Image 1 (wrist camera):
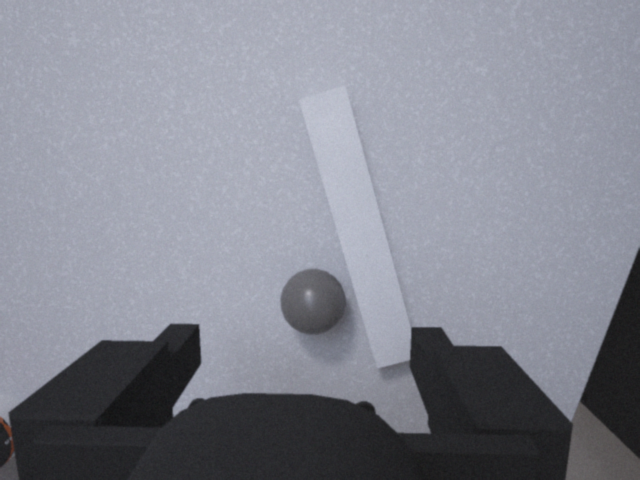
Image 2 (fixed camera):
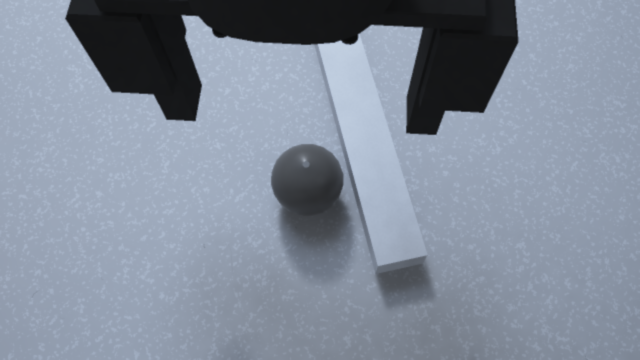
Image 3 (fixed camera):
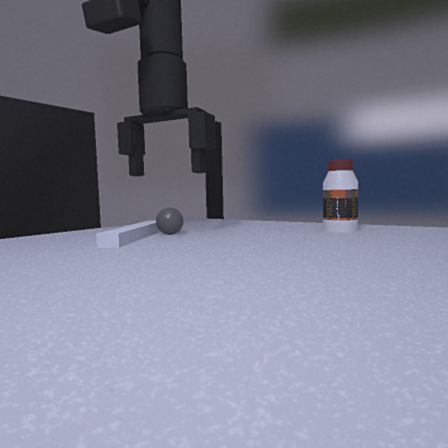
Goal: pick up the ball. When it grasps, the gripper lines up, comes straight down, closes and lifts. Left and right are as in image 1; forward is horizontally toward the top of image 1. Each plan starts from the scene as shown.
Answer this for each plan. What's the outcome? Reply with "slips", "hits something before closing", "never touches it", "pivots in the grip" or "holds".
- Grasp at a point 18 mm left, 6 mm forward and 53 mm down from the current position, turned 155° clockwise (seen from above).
slips
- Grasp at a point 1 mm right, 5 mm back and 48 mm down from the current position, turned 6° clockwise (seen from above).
slips
